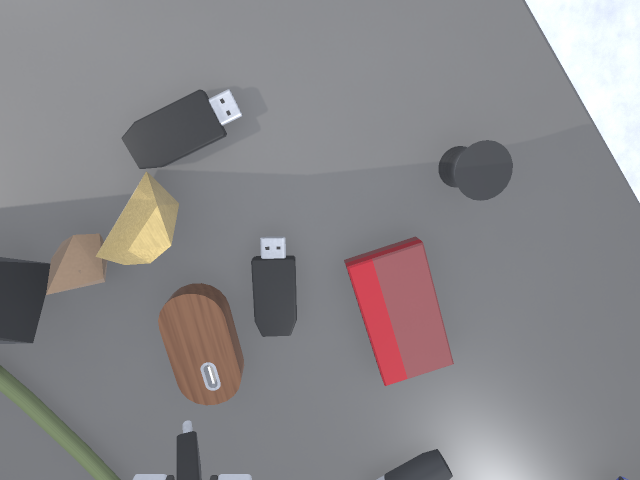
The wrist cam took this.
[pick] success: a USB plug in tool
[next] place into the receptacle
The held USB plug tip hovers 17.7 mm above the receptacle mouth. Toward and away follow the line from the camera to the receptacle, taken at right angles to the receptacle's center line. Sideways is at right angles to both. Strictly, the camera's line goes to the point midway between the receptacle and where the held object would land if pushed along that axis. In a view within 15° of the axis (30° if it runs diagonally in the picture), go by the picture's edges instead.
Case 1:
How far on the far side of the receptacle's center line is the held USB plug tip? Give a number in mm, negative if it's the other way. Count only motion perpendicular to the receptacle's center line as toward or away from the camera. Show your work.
Tip at [188, 430], receptacle at [210, 376]
Gap along the axis ≈ 17.7 mm
Pushed straight in, it lands at [201, 392]
Its miss has a component of 18.1 px to the far side
Scale that way ≈ 2.6 px/mm
Offset = 18.1 / 2.6 = 7.0 mm
Final answer: +7.0
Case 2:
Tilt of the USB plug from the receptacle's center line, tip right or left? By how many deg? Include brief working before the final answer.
Tip at [188, 430]
10 mm back along its center line: [189, 459]
If it were straight, that would be at [178, 457]
The difference has a component of 10.9 px right
At about 3.74 px/mm, that's 10.9 / 3.74 = 2.9 mm
Its back end leans asin(2.9 / 10) = 17° that way, so its tip points left
Final answer: 17° left
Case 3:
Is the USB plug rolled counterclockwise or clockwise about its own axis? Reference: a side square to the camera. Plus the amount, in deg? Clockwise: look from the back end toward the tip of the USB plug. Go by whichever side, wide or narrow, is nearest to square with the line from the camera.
4° counterclockwise
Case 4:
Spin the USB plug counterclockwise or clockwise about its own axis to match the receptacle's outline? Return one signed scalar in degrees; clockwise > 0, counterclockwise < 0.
-11
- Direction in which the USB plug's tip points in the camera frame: [-0.33, -0.37, 0.87]
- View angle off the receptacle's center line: 35°
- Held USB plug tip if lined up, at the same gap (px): [198, 412]
